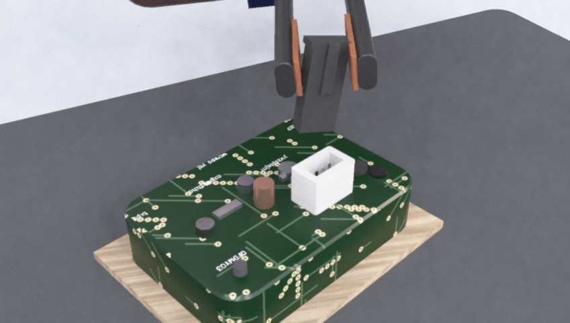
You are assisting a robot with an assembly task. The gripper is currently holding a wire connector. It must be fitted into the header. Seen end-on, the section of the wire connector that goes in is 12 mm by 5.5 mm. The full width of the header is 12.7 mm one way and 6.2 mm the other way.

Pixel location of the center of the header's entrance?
[323, 163]
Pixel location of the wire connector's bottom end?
[313, 128]
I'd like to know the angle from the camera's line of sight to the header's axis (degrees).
54
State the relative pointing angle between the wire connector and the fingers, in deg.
78
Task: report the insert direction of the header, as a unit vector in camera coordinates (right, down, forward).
[0.00, 0.81, 0.58]
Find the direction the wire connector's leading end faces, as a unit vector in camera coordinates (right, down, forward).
[-0.14, 0.87, 0.48]
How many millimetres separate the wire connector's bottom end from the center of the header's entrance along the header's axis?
11.3 mm
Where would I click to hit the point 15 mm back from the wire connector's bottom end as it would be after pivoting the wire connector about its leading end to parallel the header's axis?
[314, 85]
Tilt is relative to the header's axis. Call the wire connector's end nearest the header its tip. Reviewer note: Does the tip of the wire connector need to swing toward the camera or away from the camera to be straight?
The tip needs to swing 7° away from the camera.
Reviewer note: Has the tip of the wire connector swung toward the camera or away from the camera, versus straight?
The tip has swung 7° toward the camera.
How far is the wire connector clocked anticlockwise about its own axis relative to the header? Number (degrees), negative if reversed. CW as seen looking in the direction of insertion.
-22
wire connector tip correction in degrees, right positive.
7
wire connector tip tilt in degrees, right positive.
-7
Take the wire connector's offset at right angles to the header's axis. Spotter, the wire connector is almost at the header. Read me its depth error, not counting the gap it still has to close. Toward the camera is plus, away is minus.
-2.8 mm
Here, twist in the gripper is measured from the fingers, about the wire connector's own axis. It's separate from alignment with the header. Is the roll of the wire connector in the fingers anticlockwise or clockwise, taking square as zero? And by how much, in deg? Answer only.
23° anticlockwise
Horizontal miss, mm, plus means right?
-3.6 mm
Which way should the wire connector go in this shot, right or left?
It should go right.
